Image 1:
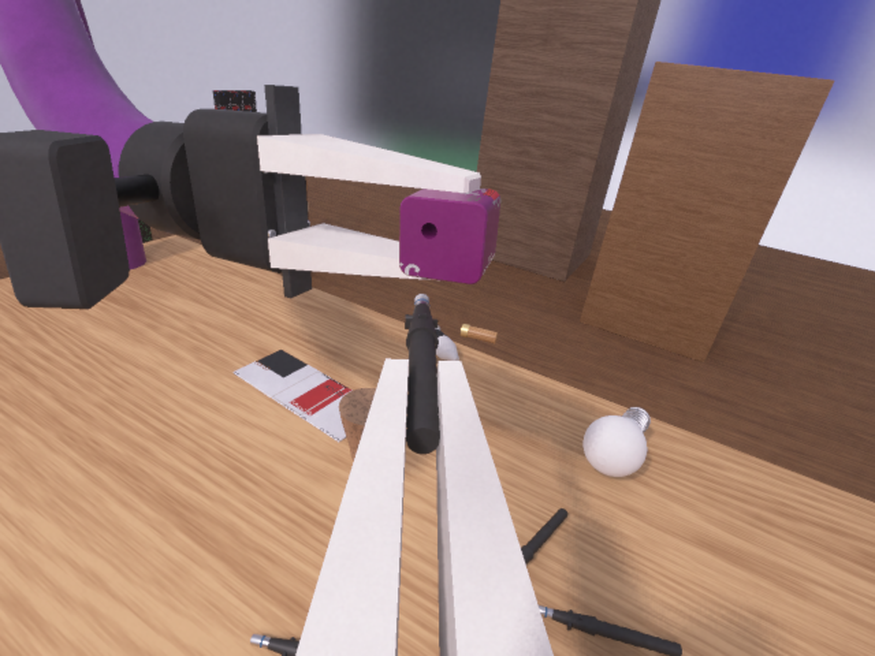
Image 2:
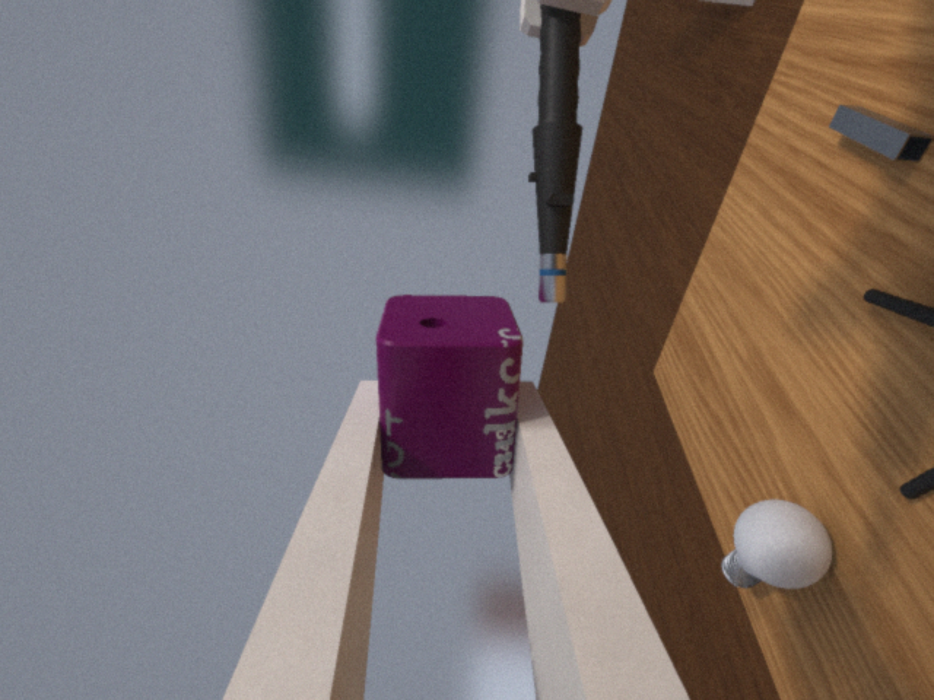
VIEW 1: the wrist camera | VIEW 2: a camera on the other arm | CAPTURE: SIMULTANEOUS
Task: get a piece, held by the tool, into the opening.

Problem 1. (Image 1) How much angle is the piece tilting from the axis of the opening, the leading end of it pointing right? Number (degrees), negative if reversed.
-17
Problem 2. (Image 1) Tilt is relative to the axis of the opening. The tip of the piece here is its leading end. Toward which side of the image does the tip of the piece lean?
Left
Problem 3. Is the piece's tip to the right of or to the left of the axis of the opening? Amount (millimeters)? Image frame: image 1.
1.8 mm left
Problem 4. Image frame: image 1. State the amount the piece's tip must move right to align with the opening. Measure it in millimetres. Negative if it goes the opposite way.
1.8
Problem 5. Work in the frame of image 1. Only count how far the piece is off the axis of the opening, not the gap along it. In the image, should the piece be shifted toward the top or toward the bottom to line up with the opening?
Toward the top
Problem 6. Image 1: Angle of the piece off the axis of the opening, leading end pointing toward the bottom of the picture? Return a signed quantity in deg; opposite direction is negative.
-1
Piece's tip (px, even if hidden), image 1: [421, 300]
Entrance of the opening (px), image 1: [429, 230]
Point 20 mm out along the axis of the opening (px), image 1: [414, 242]
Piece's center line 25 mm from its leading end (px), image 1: [422, 324]
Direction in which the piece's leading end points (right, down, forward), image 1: [-0.03, -0.44, 0.90]
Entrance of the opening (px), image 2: [433, 322]
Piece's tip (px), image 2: [551, 302]
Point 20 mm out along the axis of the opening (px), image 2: [433, 239]
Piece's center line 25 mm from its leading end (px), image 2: [555, 195]
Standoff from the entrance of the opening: 5.6 mm
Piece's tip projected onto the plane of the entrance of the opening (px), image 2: [549, 324]
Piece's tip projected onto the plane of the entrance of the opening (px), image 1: [425, 295]
